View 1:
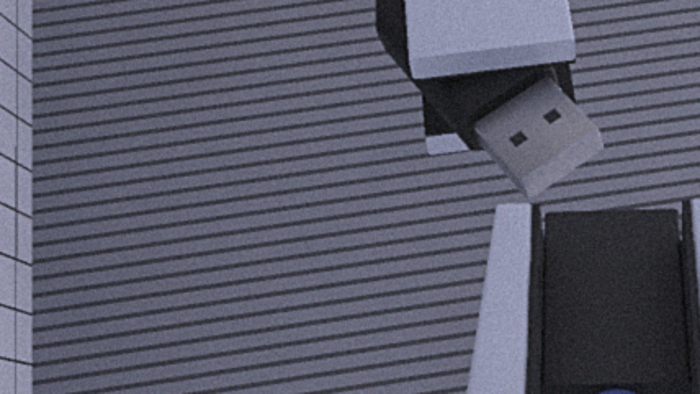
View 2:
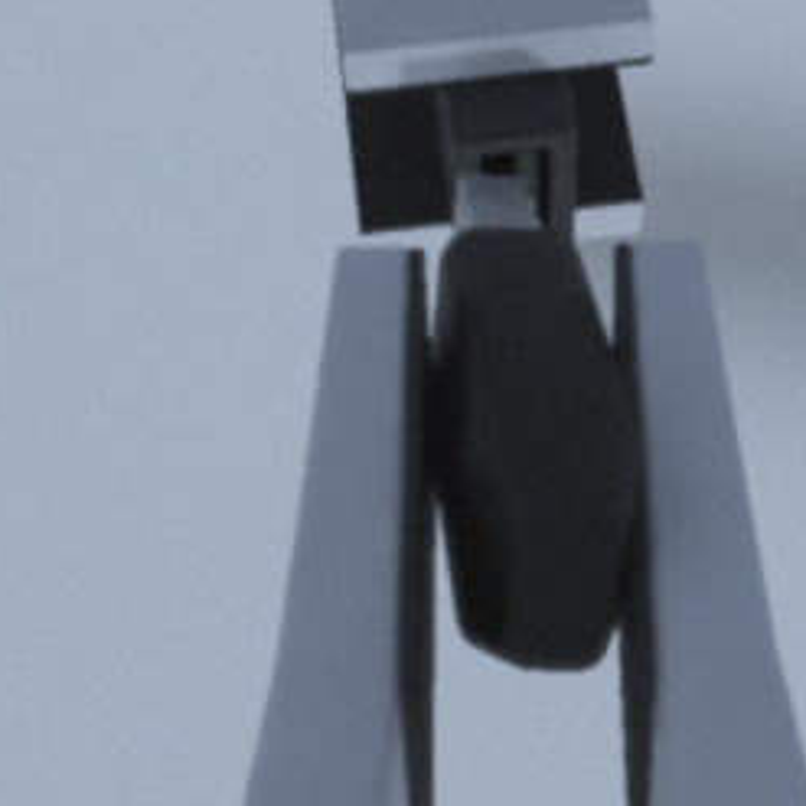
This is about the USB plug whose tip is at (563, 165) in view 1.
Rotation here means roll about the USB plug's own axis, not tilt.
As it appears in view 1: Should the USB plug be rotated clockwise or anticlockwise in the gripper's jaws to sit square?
clockwise
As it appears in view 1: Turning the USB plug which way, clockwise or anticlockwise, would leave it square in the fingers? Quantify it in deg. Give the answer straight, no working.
7° clockwise
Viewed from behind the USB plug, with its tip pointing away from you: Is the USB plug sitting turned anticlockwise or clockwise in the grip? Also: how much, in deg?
7° clockwise
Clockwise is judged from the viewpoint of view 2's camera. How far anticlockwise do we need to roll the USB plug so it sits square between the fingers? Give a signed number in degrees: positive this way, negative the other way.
7
